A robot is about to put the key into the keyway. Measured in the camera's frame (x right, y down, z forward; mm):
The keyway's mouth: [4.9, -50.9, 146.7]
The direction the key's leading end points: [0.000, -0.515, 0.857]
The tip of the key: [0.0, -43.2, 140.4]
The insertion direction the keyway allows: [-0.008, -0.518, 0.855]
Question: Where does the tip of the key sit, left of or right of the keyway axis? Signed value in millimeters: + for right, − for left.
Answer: -5
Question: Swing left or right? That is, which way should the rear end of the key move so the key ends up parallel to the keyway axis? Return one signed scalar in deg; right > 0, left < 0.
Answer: 0
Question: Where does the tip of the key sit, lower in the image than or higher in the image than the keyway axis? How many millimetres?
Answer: Lower, 3 mm
